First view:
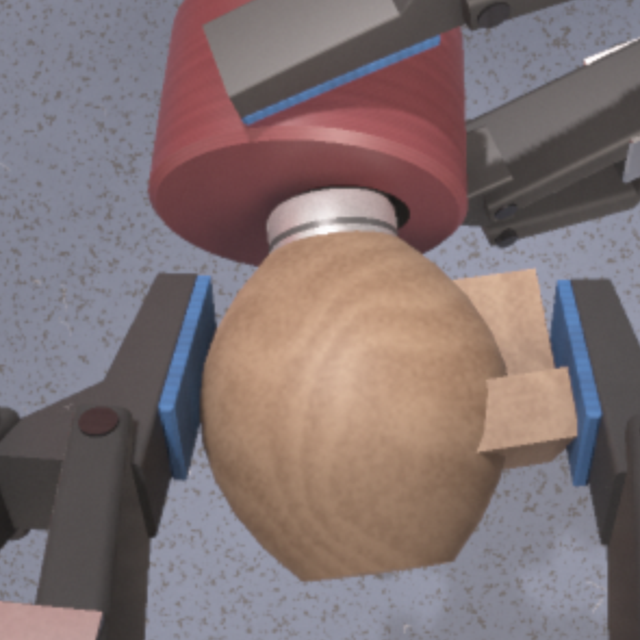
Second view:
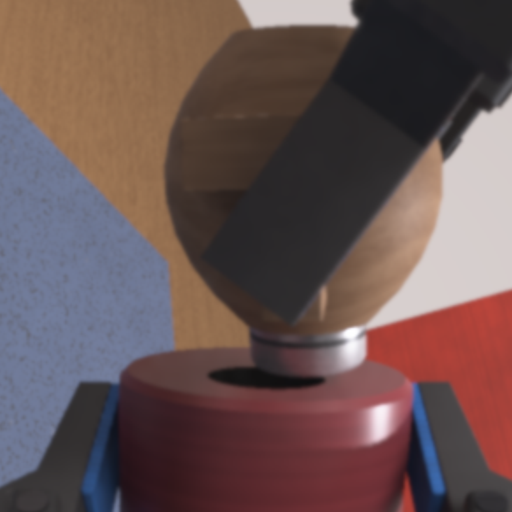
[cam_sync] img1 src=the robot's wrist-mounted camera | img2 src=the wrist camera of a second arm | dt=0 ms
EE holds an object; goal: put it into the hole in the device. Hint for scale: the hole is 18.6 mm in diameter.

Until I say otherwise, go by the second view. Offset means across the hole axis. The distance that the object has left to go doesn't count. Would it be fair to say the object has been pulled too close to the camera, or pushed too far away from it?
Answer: pushed
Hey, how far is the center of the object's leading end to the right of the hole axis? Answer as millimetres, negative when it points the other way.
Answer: 6.3
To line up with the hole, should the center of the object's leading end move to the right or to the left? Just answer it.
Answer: left
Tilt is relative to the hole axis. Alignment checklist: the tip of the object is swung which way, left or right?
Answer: right
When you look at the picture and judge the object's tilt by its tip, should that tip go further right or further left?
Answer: The tip should go further left.
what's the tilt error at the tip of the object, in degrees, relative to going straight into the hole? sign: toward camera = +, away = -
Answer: -8.4°
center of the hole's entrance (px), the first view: (347, 213)
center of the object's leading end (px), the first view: (330, 214)
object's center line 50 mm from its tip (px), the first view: (377, 571)
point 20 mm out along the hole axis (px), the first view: (343, 341)
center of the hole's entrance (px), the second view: (266, 377)
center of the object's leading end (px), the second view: (307, 358)
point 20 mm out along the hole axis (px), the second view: (272, 248)
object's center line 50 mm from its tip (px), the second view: (299, 32)
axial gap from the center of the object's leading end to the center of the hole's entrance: 3.0 mm
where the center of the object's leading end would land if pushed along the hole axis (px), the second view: (306, 377)
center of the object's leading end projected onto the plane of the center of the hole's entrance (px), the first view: (330, 195)
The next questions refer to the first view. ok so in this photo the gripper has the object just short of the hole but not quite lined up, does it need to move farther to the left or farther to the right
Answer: farther to the right
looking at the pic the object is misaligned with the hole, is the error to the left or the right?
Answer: to the left
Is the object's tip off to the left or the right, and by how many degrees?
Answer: The left, 9.0°
